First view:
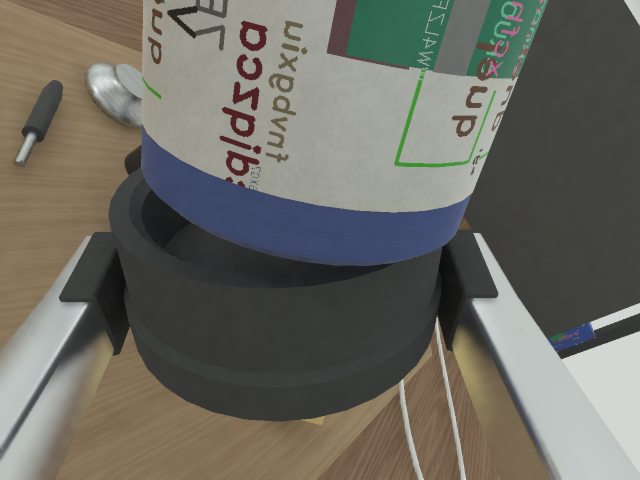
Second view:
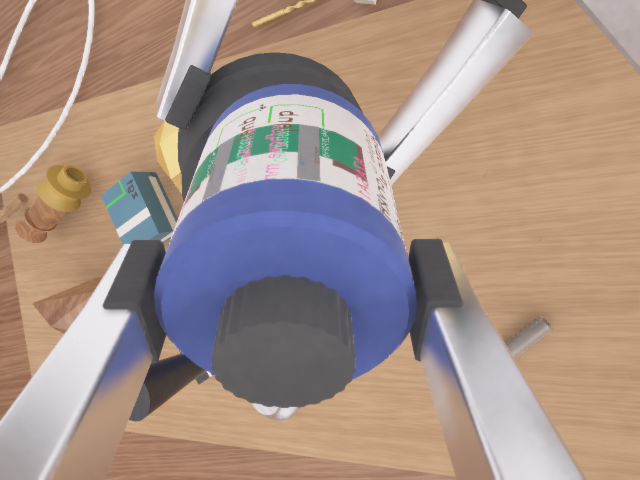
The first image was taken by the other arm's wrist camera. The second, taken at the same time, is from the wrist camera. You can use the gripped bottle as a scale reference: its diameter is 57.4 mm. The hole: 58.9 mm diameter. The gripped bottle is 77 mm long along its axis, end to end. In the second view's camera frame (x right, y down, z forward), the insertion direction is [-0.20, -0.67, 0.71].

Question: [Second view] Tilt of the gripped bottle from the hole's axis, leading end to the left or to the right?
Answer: right
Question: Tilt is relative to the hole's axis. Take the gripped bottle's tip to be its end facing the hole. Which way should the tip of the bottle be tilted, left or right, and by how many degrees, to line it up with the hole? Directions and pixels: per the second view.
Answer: Left, 10 degrees
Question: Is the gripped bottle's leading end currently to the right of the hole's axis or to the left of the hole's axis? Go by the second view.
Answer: right
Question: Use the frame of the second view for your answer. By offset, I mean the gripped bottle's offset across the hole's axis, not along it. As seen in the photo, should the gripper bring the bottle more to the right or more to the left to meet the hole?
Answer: It should bring it more to the left.
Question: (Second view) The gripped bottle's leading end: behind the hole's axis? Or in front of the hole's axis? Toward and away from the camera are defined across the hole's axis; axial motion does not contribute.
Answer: in front
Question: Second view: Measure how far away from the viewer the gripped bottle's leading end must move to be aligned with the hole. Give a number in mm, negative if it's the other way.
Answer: 12
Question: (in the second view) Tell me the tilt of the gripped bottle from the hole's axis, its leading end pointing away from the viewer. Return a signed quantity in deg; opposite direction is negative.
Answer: 6
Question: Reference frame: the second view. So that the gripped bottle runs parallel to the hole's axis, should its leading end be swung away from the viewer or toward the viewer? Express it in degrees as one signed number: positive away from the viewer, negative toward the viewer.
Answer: -6
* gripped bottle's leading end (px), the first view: [305, 185]
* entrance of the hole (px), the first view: [282, 186]
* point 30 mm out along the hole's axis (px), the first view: [275, 36]
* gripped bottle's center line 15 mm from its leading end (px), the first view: [320, 105]
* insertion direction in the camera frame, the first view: [-0.01, 0.84, 0.54]
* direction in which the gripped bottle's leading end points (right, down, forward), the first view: [-0.20, 0.85, 0.48]
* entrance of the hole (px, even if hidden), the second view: [285, 189]
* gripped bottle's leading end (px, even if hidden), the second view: [294, 168]
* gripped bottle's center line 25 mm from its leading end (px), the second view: [292, 213]
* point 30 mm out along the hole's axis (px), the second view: [299, 247]
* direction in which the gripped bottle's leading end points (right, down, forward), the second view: [-0.01, -0.64, 0.77]
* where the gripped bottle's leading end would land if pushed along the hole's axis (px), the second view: [291, 157]
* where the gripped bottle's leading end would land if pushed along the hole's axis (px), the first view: [305, 214]
